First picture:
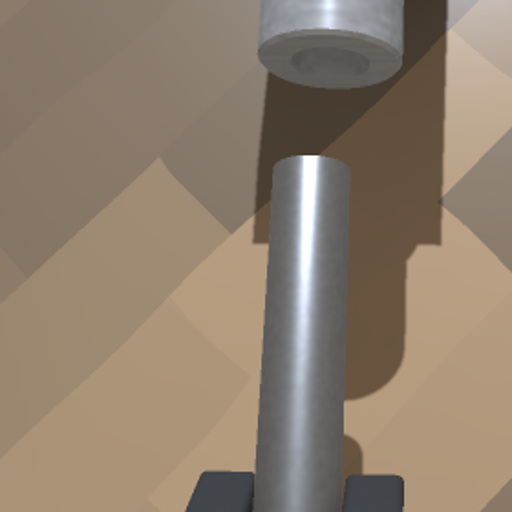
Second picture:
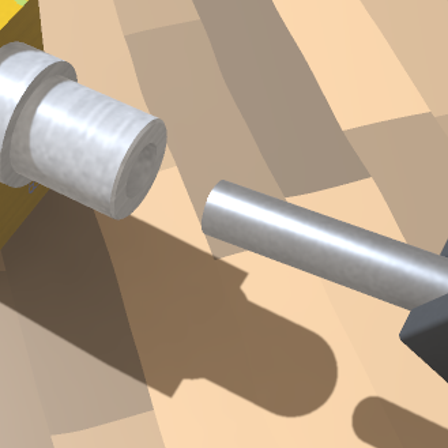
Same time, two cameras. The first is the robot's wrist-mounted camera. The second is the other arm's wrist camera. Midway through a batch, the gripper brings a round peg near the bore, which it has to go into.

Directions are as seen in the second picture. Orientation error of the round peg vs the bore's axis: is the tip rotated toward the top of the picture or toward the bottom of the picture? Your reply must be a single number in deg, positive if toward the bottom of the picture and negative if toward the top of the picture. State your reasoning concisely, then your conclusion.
Tip at (214, 207)
20 mm back along its center line: (368, 262)
If it were straight, that would be at (365, 275)
The difference has a component of 13.1 px toward the top of the picture
At about 8.58 px/mm, that's 13.1 / 8.58 = 1.5 mm
Its rear end leans asin(1.5 / 20) = 4° that way, so its tip points toward the bottom of the picture
Answer: 4
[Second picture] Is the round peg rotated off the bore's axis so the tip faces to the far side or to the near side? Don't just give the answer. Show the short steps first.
If it were straight, the round peg would be seen about 76° from end-on
It's seen about 71° from end-on
Its rear end leans 76 - 71 = 5° to the near side, so its tip points to the far side
Answer: far side
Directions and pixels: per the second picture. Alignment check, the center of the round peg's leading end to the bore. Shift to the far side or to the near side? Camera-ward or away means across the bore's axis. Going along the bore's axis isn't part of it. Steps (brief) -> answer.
The second picture: tip at (214, 207), bore at (141, 170)
The first picture: tip at (311, 170), bore at (330, 63)
Let g be the gap along the axis, d the offset away from the second picture's camera, and s the offset downward in the second picture
s ≈ 0.3 mm
In the second picture it looks 10.1 mm out along the axis: 0.95 g + 0.32 d = 10.1
In the first picture it looks -1.3 mm across the axis (right is positive): 0.67 d - 0.74 s = -1.3
Solving: g = 11.2 mm, d = -1.6 mm
Answer: far side
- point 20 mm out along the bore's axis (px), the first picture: (321, 266)
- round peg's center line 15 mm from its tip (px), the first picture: (305, 330)
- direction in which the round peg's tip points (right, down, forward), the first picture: [0.00, -0.93, 0.37]
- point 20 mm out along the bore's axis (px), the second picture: (283, 235)
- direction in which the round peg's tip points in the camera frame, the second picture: [-0.87, -0.30, 0.38]
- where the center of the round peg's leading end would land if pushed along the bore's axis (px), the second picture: (136, 171)
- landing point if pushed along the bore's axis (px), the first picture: (317, 59)
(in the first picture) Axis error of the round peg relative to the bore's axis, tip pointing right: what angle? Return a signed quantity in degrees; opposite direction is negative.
0
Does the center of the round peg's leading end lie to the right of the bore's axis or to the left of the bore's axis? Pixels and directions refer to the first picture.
left
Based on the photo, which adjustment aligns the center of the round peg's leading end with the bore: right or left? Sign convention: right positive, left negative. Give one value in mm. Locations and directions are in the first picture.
1.3
